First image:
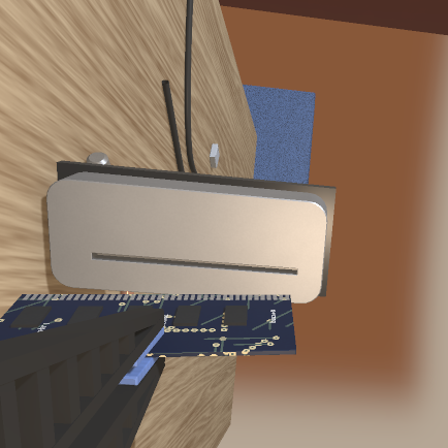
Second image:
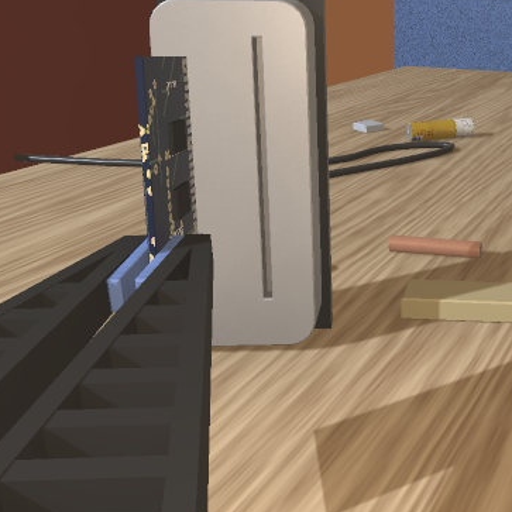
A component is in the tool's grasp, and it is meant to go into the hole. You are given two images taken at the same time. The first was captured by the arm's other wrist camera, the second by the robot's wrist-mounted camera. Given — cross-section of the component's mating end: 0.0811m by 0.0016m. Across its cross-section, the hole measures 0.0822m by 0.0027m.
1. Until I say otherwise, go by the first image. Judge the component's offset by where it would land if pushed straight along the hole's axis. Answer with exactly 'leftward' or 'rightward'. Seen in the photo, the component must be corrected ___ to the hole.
leftward
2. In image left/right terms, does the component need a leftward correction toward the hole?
Yes
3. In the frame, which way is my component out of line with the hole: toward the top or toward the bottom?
top
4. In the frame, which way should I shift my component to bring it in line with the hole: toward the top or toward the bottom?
bottom
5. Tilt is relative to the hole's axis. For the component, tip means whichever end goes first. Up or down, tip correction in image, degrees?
Down 4°
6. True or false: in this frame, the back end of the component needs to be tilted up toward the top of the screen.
True
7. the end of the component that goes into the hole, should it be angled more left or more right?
right
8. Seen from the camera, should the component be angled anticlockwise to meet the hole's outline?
No
